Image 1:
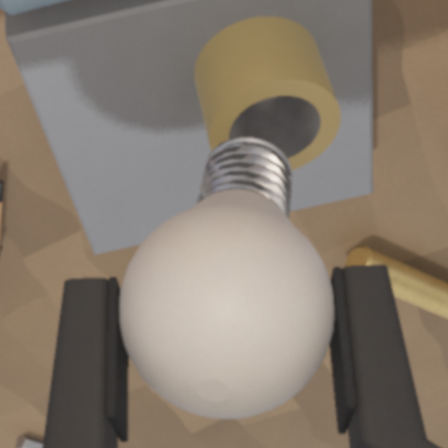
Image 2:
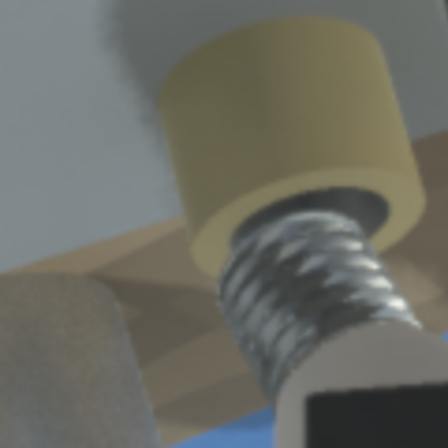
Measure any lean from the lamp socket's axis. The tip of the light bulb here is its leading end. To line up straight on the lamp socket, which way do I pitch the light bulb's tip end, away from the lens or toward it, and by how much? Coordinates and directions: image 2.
Toward the lens, 17°
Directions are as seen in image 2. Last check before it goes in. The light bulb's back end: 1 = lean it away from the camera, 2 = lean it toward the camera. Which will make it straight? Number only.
1
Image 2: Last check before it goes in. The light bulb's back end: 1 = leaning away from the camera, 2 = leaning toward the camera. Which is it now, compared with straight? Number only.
2
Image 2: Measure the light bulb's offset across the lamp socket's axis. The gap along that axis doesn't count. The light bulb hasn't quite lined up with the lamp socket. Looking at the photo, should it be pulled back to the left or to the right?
It should be pulled back to the right.
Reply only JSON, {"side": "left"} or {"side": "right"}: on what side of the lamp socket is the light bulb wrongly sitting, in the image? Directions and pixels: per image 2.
{"side": "left"}
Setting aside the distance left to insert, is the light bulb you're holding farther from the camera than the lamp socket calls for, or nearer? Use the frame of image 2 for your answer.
Nearer
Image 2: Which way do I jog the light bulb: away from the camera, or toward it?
away
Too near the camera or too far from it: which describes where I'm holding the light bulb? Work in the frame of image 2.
Too near the camera.
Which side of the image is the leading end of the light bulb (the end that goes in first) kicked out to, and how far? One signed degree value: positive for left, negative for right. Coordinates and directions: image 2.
12°
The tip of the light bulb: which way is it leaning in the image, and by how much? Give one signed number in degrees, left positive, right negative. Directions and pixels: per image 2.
12°
